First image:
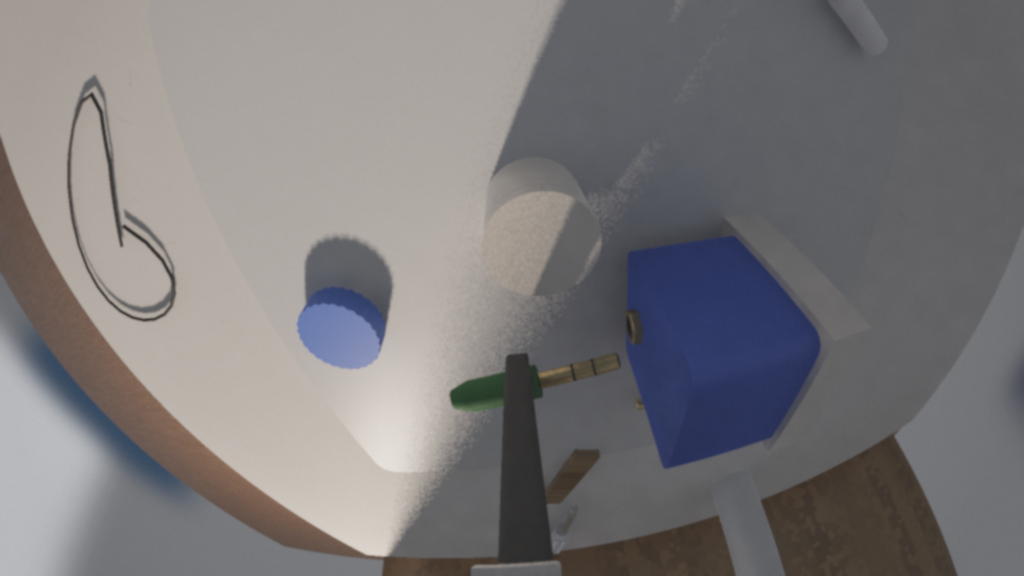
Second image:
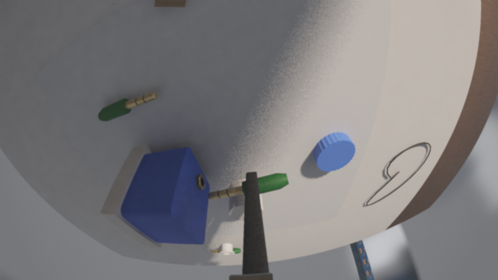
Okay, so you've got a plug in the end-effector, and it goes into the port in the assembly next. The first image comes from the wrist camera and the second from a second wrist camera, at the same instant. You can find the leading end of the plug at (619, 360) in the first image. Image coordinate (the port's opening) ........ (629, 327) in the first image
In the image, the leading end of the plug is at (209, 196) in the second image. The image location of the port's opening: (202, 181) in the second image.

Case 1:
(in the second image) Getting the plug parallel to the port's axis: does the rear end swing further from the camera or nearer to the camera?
Further

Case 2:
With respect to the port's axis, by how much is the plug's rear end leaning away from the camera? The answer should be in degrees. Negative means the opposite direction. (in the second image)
-6

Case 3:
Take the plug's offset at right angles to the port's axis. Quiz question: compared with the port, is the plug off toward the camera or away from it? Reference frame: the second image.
Toward it

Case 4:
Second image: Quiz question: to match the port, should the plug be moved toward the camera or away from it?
Away from it

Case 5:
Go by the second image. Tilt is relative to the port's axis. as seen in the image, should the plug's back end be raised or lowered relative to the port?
it should be lowered.

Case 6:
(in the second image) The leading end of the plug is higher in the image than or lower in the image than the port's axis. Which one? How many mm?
13 mm lower

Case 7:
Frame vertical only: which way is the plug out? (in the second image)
Toward the bottom
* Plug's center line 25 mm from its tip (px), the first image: (551, 377)
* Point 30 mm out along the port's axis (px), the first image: (553, 340)
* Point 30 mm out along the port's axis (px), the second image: (236, 177)
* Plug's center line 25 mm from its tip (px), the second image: (238, 190)
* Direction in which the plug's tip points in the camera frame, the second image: [-0.95, 0.27, 0.16]
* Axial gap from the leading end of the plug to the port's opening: 8 mm
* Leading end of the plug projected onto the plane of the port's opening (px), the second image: (200, 197)
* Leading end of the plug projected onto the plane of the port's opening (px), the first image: (640, 356)

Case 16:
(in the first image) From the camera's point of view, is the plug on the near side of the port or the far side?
The near side.

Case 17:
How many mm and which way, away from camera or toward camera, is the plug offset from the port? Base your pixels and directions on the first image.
11 mm toward the camera.

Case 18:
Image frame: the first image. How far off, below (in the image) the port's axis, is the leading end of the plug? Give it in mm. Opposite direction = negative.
11
